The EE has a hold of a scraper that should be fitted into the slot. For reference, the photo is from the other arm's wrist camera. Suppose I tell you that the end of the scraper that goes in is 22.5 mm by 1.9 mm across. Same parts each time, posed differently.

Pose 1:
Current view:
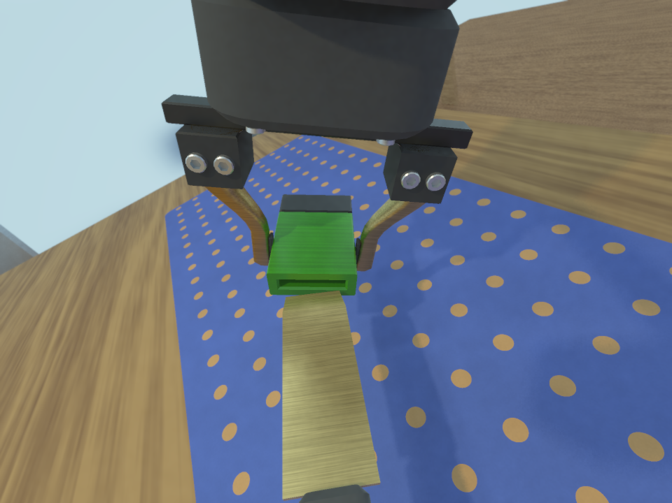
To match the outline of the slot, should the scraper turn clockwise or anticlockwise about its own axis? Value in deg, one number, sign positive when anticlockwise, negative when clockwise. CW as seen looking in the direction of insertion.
-3
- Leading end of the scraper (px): [312, 294]
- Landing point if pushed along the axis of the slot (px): [313, 289]

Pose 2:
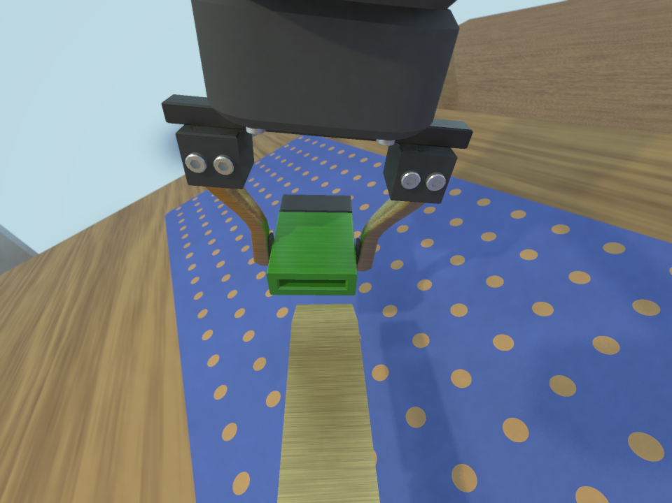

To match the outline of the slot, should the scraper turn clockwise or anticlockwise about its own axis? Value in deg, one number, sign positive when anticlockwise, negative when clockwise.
0
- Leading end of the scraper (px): [324, 305]
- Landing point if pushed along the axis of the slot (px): [324, 288]

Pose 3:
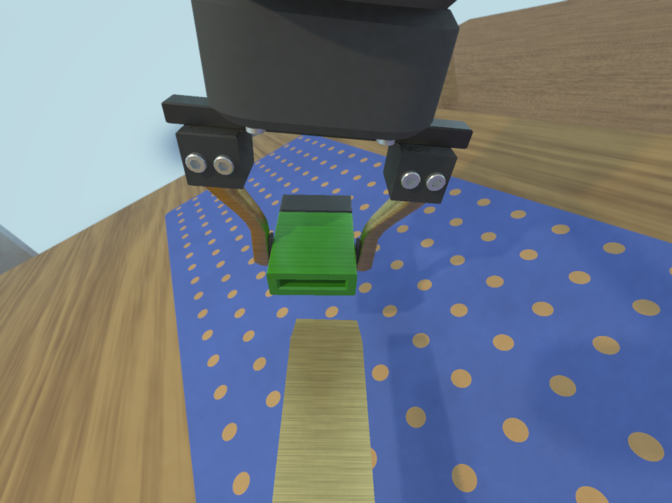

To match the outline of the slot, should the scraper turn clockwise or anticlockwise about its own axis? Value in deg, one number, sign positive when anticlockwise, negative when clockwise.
2
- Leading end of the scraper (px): [326, 320]
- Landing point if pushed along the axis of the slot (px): [327, 282]

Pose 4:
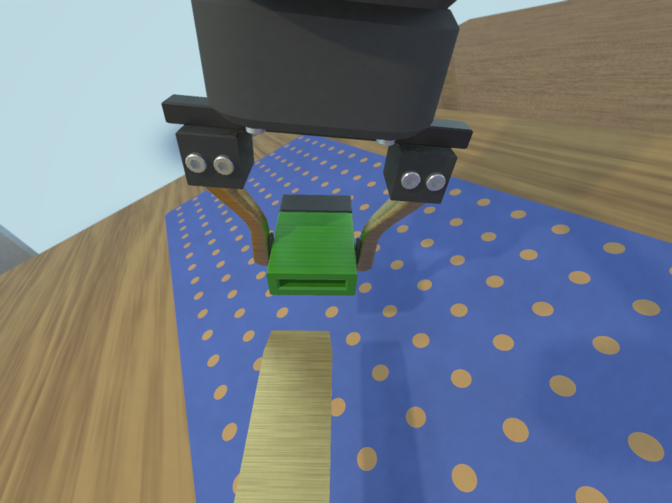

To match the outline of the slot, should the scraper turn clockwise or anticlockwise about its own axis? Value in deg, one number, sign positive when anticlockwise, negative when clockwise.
-2
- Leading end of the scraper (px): [300, 331]
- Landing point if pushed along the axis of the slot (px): [303, 294]

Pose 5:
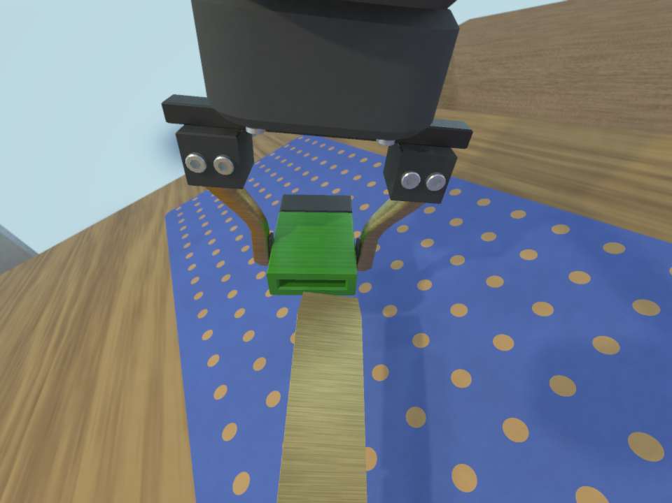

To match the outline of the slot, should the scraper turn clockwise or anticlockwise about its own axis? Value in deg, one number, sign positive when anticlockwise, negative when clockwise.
9
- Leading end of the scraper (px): [330, 295]
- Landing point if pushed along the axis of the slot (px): [330, 285]

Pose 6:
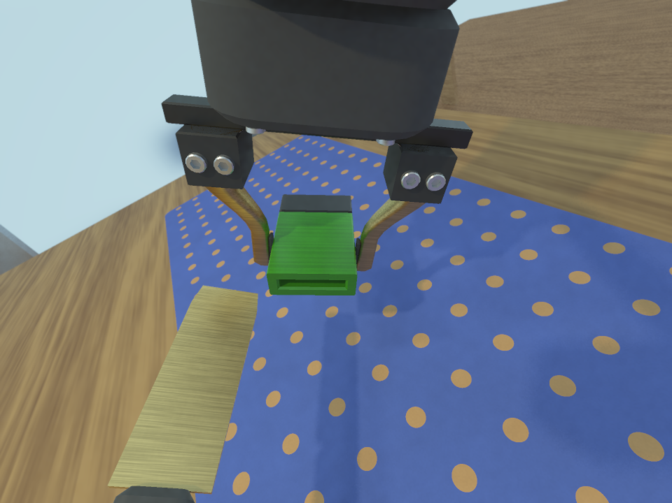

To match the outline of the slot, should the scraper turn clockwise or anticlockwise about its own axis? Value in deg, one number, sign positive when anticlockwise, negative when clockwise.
11
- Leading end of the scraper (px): [230, 290]
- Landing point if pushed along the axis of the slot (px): [231, 287]

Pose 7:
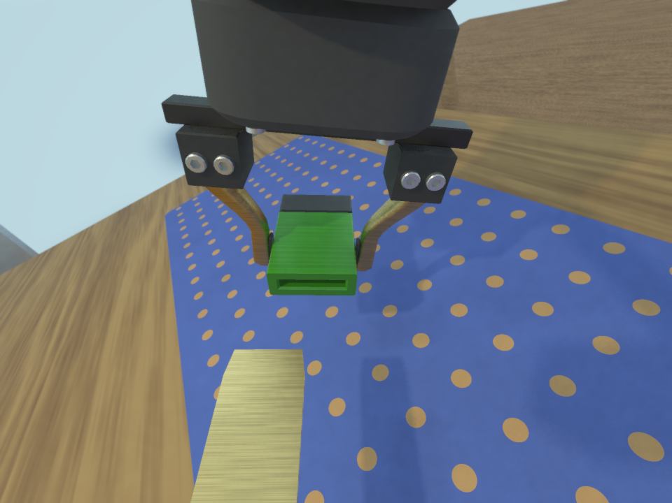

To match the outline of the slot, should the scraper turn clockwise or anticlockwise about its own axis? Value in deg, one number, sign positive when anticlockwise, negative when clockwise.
-2
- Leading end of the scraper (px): [268, 350]
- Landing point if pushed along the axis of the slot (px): [280, 277]

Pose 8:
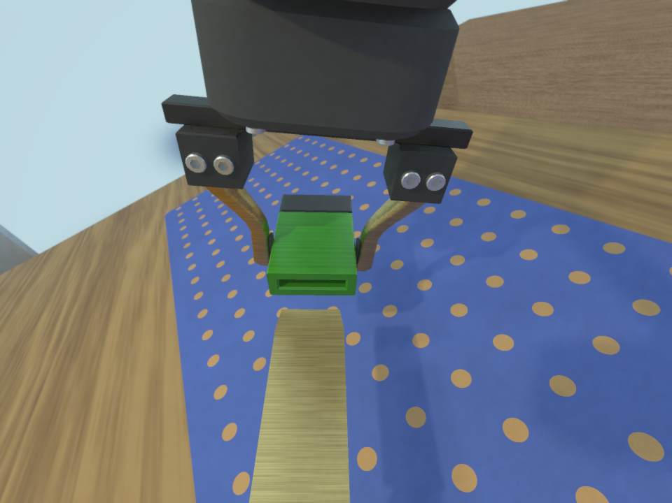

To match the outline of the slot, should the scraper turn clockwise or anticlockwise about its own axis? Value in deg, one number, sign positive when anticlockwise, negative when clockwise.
0
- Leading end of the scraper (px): [310, 310]
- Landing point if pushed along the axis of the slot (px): [312, 284]
